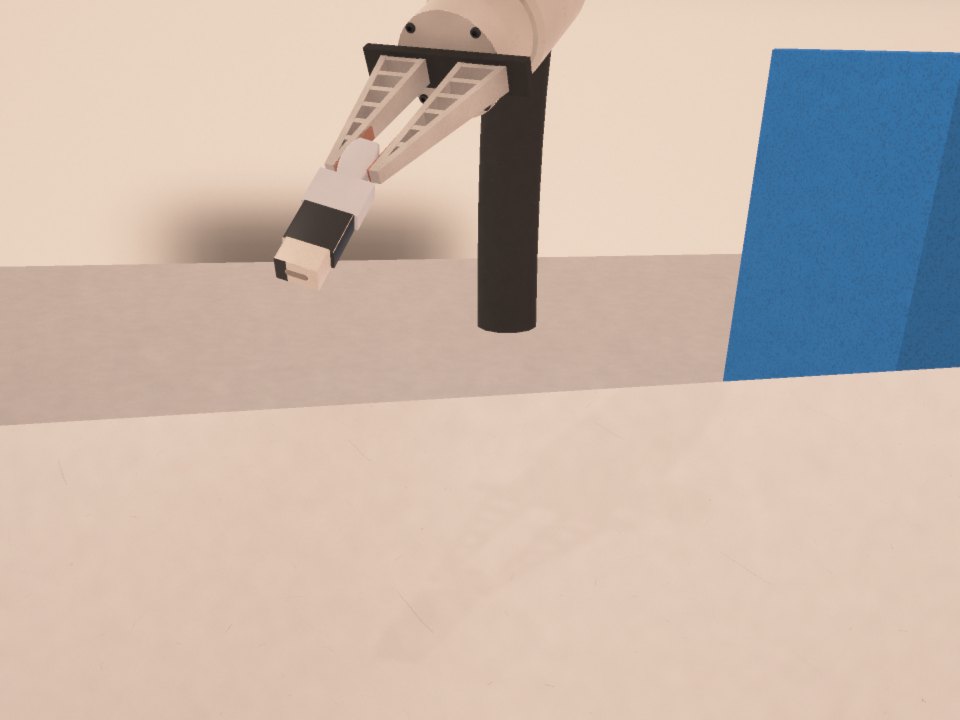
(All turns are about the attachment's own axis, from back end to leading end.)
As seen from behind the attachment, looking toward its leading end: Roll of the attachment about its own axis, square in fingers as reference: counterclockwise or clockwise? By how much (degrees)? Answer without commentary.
Counterclockwise, 17°
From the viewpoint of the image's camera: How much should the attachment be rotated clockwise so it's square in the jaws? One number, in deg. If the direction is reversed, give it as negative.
-17
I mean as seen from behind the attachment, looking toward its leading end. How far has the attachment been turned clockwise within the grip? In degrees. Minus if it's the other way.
-17
